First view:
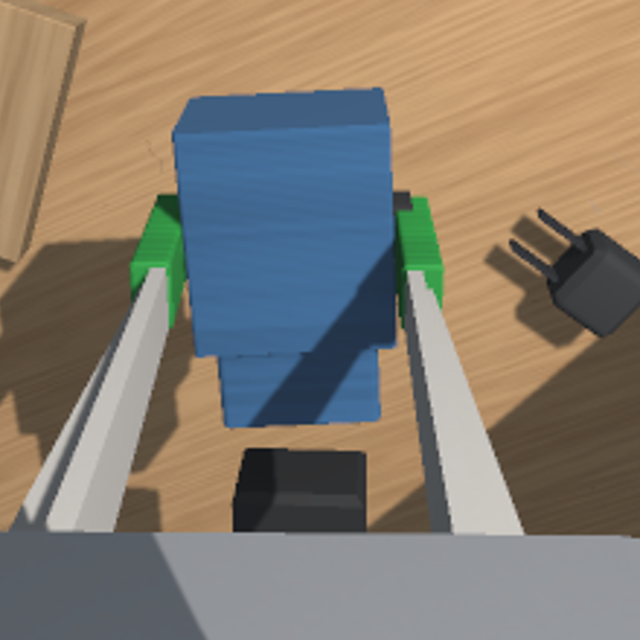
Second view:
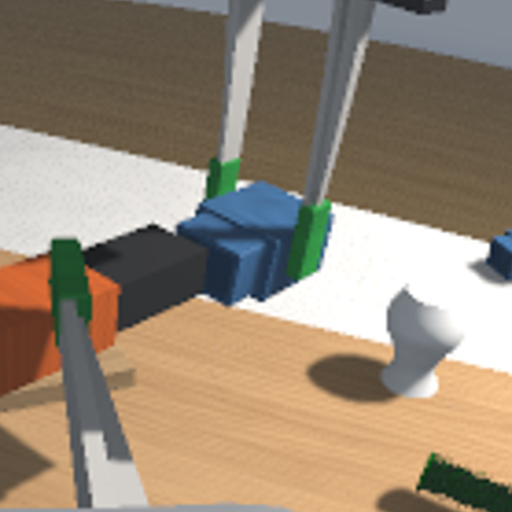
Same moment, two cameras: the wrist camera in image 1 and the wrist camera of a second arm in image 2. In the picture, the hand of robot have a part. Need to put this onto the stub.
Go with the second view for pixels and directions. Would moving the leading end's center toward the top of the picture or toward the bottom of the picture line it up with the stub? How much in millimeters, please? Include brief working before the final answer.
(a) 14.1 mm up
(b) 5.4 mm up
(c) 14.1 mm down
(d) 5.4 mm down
Leading end at (202, 264), stub at (180, 256)
Gap along the axis ≈ 12.2 mm
Pushed straight on, it lands at (178, 275)
Its miss has a component of 16.1 px toward the bottom of the picture
Scale that way ≈ 2.96 px/mm
Offset = 16.1 / 2.96 = 5.4 mm
So: b

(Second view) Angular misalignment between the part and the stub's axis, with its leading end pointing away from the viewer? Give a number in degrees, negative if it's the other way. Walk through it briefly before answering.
Leading end at (202, 264)
50 mm back along its center line: (279, 229)
If it were straight, that would be at (285, 228)
The difference has a component of 5.5 px away from the viewer
At about 1.95 px/mm, that's 5.5 / 1.95 = 2.8 mm
Its tail end leans asin(2.8 / 50) = 3° that way, so its leading end points toward the viewer
So: -3

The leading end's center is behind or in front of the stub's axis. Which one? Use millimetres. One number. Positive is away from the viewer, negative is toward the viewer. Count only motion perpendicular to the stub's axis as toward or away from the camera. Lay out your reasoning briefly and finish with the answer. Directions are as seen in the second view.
The second view: leading end at (202, 264), stub at (180, 256)
The first view: leading end at (303, 395), stub at (301, 470)
Let g be the gap along the axis, d the offset away from the second view's camera, and s the offset downward in the second view
s ≈ 5.4 mm
In the second view it looks 5.9 mm out along the axis: 0.73 g - 0.68 d + 0.01 s = 5.9
In the first view it looks 14.0 mm out along the axis: 0.79 g + 0.43 d + 0.43 s = 14.0
Solving: g = 12.3 mm, d = 4.6 mm
So: 4.6

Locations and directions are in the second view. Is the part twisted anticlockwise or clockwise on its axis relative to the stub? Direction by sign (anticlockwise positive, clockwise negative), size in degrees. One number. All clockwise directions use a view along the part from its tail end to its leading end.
4
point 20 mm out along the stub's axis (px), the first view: (299, 381)
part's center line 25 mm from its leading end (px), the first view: (295, 278)
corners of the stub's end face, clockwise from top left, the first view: (250, 447), (358, 450), (356, 495), (240, 491)
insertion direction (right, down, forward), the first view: [0.01, 0.94, 0.35]
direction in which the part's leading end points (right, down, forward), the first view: [0.05, 0.95, 0.32]
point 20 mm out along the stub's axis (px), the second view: (219, 240)
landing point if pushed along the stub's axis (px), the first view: (304, 448)
